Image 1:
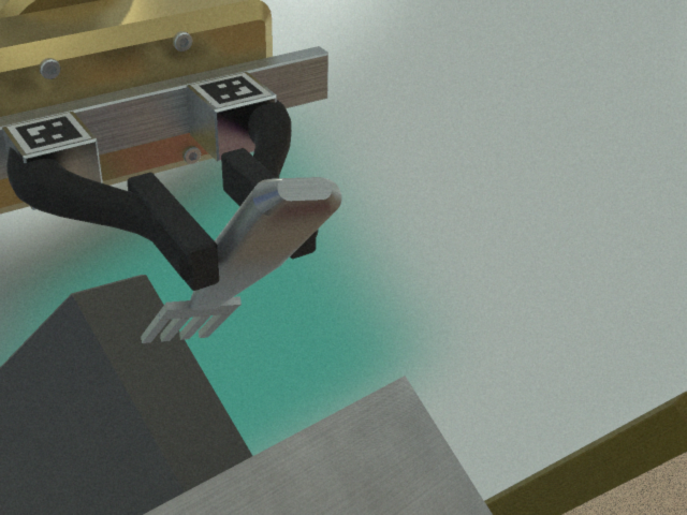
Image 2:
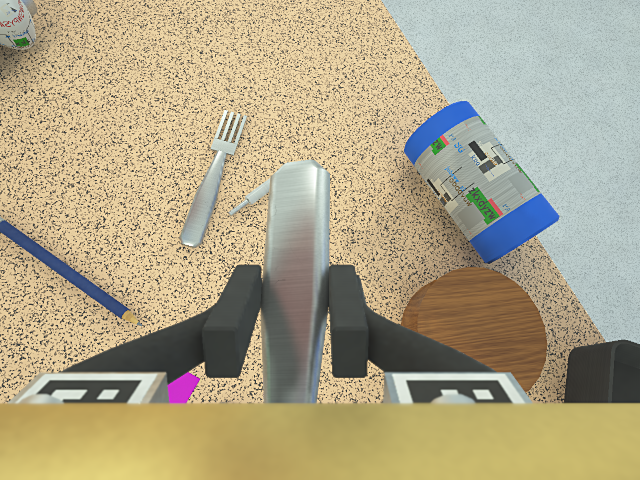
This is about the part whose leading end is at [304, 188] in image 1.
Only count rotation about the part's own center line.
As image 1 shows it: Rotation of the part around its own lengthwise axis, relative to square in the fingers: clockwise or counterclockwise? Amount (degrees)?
clockwise, 14°
